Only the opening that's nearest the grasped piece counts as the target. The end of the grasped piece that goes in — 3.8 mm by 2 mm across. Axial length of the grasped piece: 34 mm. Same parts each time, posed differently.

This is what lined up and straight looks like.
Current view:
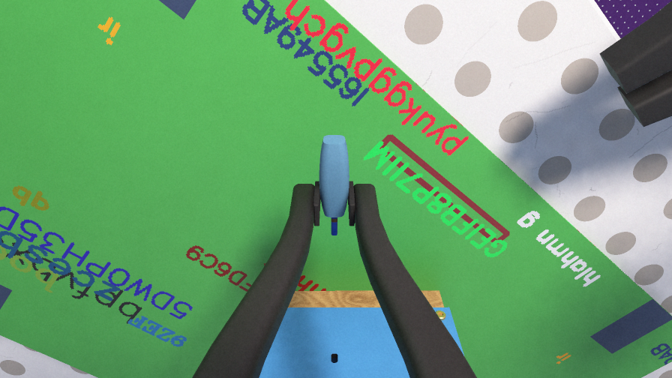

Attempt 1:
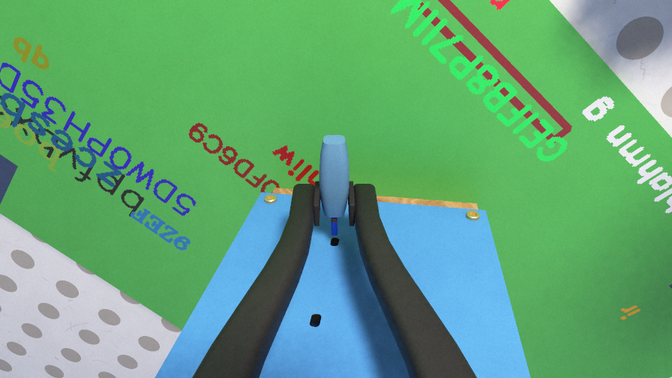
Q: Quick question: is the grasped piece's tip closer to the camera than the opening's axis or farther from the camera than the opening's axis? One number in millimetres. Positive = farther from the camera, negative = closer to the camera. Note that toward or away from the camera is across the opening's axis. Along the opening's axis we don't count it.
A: 0.0

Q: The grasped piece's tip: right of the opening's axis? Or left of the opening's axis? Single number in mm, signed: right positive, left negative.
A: -0.2

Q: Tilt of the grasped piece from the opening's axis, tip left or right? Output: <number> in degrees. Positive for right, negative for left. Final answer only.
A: 0
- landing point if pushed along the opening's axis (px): (334, 241)

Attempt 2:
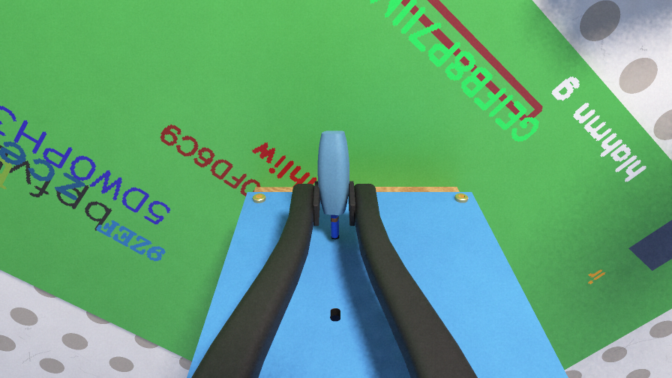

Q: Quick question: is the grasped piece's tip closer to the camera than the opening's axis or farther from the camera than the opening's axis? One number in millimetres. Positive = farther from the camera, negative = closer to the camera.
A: -3.6

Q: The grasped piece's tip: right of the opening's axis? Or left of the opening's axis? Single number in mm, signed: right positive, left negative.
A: 0.1

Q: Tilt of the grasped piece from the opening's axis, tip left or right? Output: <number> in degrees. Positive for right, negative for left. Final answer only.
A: 1
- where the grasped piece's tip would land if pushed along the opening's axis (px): (335, 241)

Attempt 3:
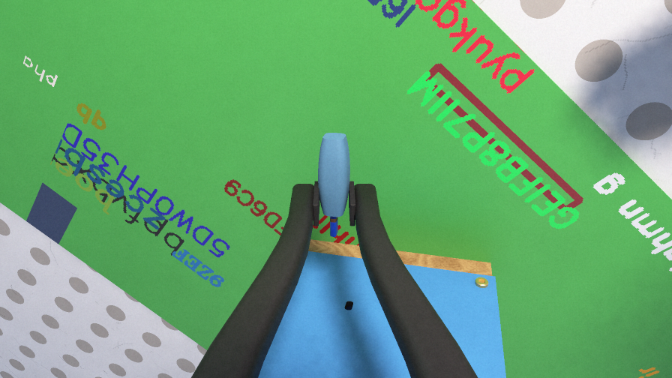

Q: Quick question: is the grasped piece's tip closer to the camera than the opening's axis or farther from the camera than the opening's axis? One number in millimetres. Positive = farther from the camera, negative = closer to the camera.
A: -0.6

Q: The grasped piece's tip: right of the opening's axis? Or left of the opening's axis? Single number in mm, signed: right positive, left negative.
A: -4.7

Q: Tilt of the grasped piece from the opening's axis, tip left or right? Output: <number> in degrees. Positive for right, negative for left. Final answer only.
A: -2
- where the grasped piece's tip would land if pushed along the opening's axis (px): (336, 307)

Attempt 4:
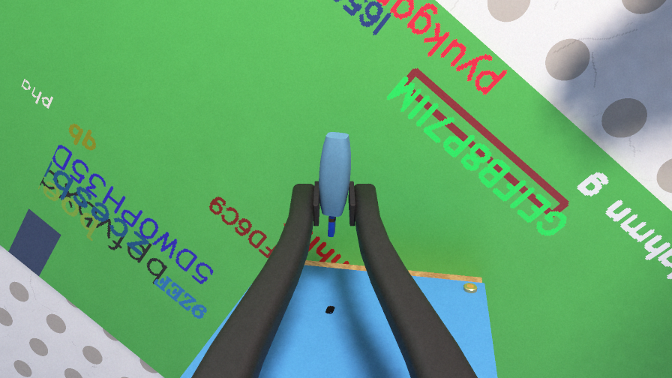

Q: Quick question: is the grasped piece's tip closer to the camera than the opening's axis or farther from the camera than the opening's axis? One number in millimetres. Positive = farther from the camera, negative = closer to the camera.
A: 1.1

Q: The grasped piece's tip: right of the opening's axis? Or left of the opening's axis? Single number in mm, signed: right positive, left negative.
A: 1.4

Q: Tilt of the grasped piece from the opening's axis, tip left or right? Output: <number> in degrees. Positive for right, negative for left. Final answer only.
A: -5
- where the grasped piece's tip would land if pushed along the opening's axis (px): (334, 307)

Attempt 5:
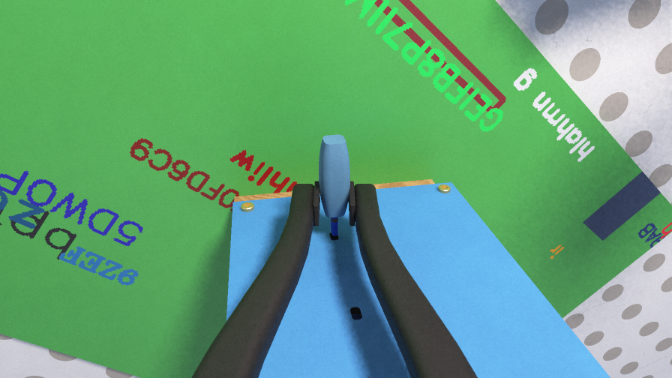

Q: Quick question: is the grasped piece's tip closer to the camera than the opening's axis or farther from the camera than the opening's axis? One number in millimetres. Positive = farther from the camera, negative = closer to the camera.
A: -0.2

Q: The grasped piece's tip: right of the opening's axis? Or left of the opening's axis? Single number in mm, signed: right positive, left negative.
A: 0.1

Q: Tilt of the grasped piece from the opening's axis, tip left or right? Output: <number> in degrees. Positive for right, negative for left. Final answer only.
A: 0
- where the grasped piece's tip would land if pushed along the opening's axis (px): (334, 236)

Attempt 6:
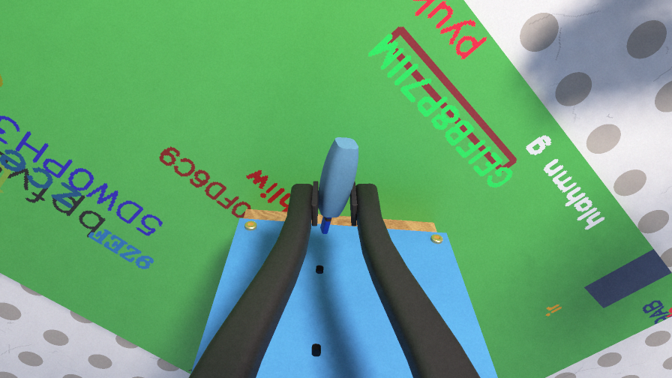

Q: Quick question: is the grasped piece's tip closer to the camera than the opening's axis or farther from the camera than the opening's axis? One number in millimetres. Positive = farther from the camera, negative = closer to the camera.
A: -2.9

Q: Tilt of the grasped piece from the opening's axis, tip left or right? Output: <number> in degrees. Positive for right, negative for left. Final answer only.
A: -7
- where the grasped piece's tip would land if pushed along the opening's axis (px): (319, 275)

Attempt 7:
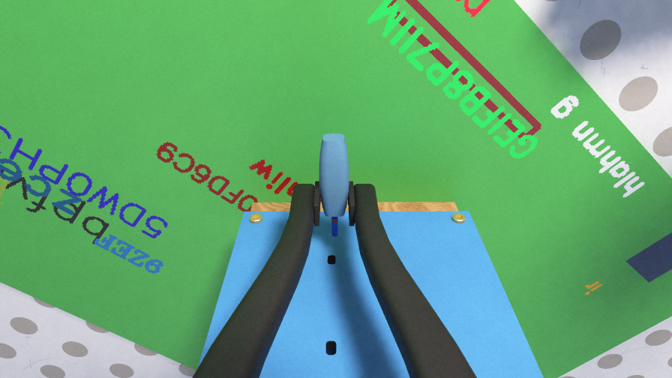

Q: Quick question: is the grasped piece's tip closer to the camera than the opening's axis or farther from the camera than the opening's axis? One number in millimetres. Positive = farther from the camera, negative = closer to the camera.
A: 3.5

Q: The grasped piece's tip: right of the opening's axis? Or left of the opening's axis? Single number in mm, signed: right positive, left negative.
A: 1.1

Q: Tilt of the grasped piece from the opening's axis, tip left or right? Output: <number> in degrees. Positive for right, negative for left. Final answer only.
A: 1
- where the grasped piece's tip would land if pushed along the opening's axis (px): (334, 252)
